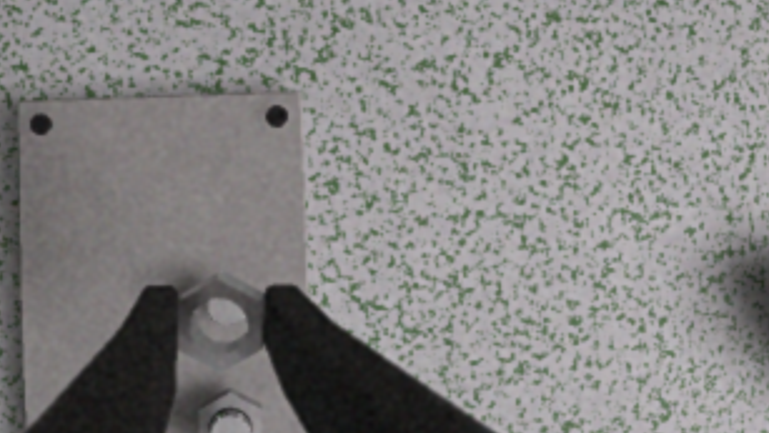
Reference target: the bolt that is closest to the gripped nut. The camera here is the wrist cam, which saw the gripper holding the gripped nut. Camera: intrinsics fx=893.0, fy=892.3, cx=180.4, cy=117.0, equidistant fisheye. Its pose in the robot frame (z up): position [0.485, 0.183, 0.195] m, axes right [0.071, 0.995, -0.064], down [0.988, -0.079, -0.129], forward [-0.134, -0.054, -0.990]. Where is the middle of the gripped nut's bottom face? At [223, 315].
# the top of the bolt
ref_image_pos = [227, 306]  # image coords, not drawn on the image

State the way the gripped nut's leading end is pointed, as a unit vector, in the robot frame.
[-0.14, 0.11, -0.98]
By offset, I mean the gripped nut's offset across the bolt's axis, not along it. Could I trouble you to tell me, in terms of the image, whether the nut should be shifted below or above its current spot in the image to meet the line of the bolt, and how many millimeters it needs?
Below, 1.3 mm
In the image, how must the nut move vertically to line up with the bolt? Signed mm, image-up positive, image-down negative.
-1.3 mm
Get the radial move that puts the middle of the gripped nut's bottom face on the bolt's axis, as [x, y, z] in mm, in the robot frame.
[1.3, 0.0, 0.0]
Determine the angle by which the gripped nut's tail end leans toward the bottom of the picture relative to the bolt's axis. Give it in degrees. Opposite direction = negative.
9
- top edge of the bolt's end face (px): [227, 287]
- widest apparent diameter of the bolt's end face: 39 px
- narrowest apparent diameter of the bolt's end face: 39 px
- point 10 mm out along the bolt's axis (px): [226, 310]
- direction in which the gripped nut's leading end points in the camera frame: [0.16, -0.02, 0.99]
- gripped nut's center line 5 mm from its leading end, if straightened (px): [223, 318]
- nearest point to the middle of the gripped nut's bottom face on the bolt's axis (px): [224, 323]
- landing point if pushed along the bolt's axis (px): [226, 300]
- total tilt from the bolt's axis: 10°
